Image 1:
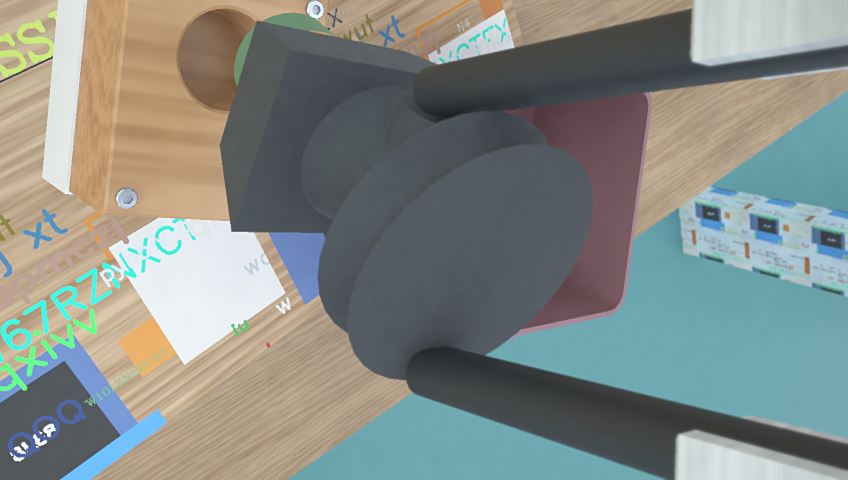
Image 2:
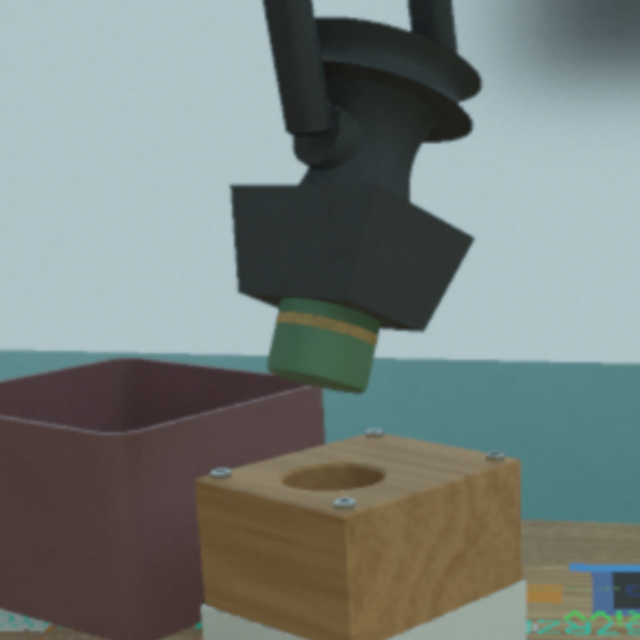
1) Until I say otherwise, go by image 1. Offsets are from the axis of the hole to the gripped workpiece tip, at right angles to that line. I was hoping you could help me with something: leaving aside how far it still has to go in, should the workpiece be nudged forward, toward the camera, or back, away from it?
forward

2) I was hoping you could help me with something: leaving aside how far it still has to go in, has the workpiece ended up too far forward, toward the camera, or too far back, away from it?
back

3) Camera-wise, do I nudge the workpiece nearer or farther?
nearer

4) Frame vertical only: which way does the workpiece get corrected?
Toward the bottom

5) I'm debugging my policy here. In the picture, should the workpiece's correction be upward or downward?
Downward

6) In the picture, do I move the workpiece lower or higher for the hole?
Move it lower in the picture.

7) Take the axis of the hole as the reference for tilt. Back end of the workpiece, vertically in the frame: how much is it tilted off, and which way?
23°, down

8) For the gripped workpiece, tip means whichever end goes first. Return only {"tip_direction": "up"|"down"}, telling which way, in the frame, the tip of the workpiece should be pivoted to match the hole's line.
{"tip_direction": "down"}

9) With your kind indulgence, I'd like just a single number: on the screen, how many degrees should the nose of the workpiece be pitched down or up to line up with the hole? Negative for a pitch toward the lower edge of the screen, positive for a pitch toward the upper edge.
-23°
